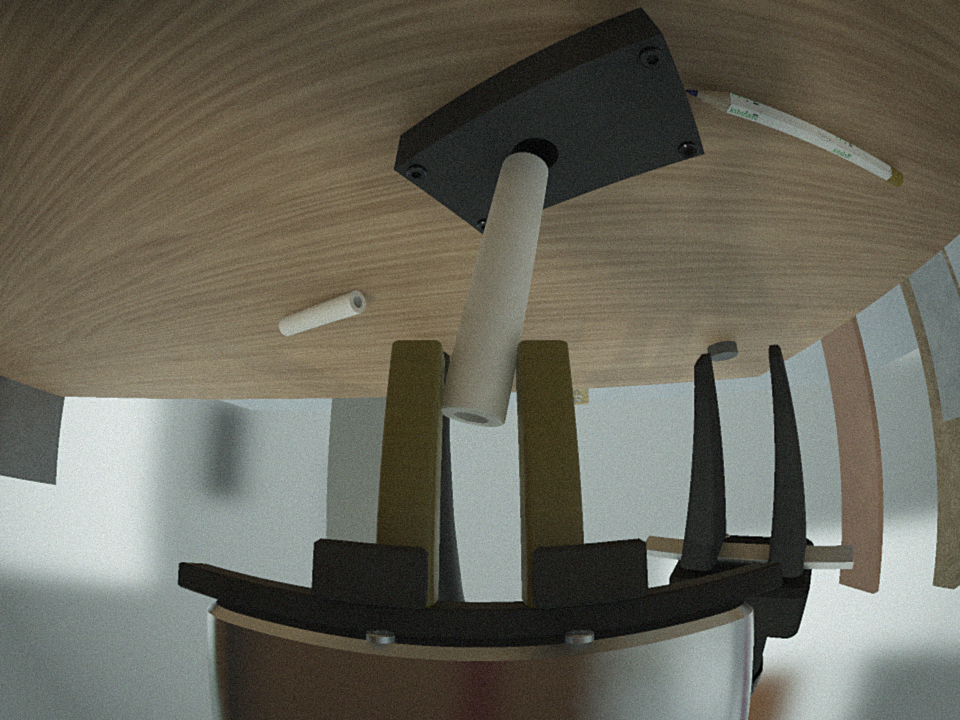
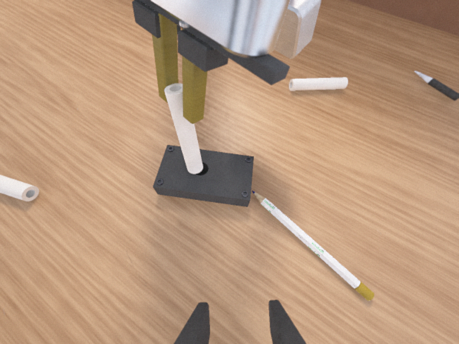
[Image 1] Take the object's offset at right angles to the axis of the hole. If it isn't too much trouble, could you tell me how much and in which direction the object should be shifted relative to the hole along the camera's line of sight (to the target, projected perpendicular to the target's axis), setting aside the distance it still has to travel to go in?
3.7 mm toward the camera

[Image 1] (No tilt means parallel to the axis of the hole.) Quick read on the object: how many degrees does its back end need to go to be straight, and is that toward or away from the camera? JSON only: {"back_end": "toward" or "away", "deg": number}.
{"back_end": "away", "deg": 7}

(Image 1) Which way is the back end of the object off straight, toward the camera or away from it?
Toward the camera, by 7°.

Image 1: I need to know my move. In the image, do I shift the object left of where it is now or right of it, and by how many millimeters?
Right of it, 3.7 mm

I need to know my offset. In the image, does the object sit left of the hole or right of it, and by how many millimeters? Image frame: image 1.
Left of it, 3.7 mm

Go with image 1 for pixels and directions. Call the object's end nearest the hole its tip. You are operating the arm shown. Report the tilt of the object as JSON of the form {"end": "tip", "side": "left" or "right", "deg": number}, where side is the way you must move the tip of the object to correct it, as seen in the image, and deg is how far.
{"end": "tip", "side": "left", "deg": 11}

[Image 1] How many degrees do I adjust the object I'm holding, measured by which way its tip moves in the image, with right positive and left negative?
-11°

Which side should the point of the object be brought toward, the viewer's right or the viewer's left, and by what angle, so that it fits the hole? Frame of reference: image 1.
The viewer's left, 11°
